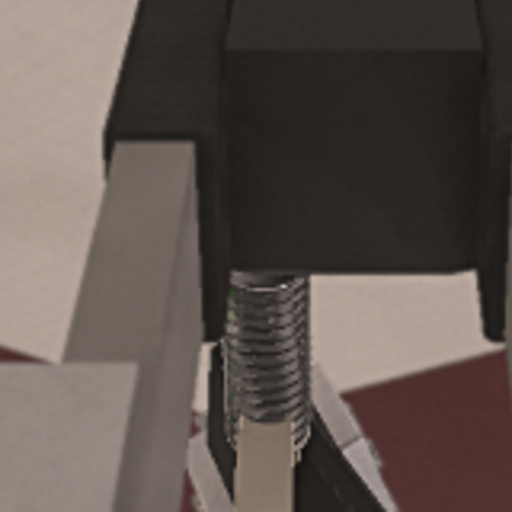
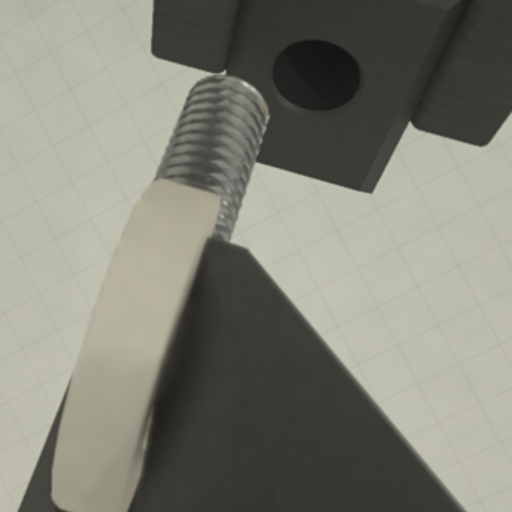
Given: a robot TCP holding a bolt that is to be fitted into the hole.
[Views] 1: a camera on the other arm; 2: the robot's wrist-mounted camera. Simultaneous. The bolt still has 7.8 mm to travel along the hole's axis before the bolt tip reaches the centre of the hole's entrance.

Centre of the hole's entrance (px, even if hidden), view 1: (344, 196)
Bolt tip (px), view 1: (265, 257)
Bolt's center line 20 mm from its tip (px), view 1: (268, 409)
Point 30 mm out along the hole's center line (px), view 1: (345, 426)
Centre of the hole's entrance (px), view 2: (314, 80)
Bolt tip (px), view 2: (228, 106)
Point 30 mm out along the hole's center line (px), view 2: (256, 283)
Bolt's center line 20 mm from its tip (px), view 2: (180, 242)
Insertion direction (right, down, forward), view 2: [0.29, -0.84, 0.46]
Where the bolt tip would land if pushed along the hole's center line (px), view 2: (244, 61)
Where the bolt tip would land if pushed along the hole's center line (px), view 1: (264, 196)
